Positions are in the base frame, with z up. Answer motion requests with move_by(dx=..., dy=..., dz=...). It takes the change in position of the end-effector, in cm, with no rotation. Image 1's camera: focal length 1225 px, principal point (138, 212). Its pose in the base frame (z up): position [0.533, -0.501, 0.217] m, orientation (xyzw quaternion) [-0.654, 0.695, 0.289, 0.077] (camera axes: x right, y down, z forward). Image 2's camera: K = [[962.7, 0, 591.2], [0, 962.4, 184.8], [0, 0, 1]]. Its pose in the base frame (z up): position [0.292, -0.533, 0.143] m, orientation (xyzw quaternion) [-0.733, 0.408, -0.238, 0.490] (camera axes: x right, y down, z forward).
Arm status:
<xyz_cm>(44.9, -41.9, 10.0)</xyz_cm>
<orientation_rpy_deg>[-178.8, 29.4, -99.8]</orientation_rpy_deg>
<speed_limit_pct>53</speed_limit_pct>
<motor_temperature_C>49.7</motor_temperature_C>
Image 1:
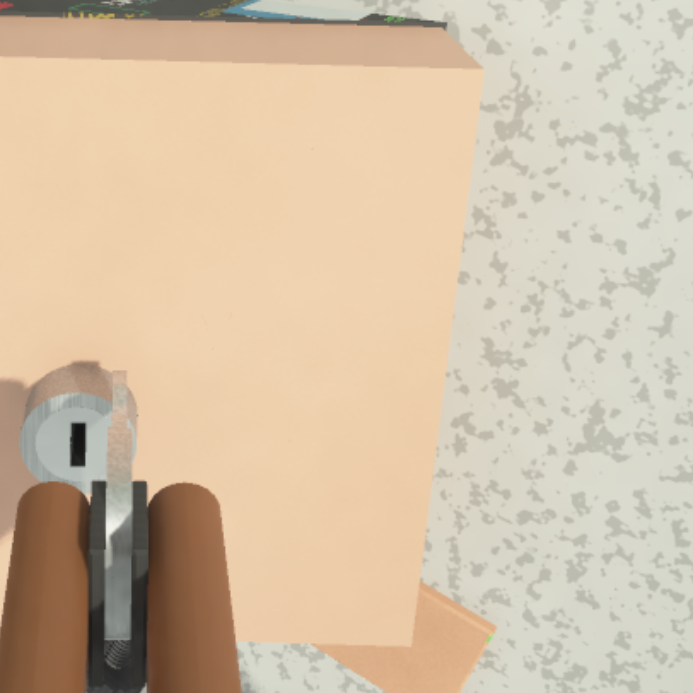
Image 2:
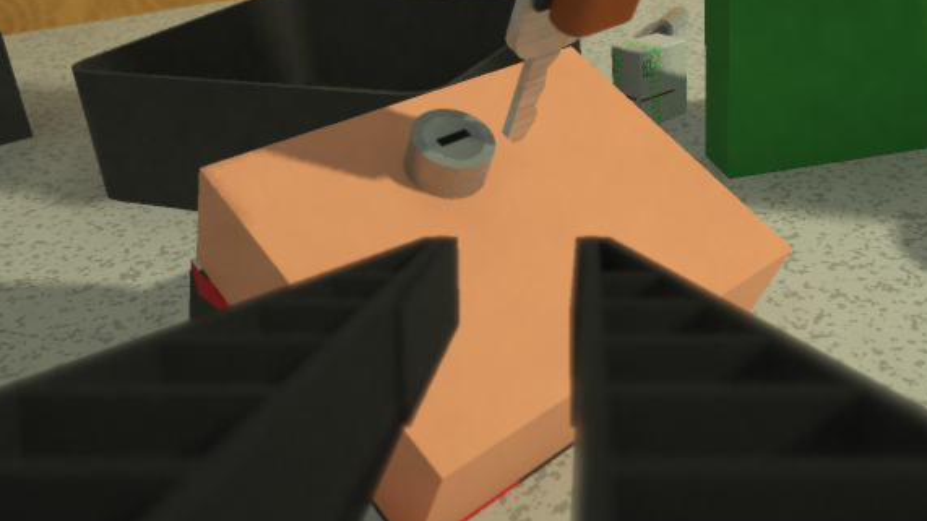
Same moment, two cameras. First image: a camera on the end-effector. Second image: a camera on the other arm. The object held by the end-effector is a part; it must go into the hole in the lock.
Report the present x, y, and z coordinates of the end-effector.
(44.9, -41.9, 10.0)
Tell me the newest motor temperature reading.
49.7 C
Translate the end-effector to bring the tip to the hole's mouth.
move_by(dx=-1.2, dy=0.8, dz=0.3)
